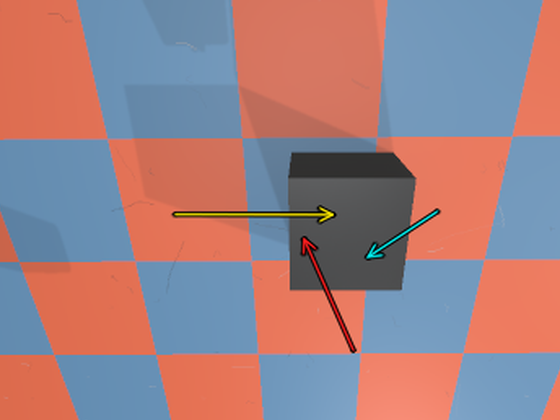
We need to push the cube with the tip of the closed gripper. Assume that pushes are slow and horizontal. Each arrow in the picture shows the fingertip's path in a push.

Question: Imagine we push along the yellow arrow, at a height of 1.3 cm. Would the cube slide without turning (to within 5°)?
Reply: Yes.
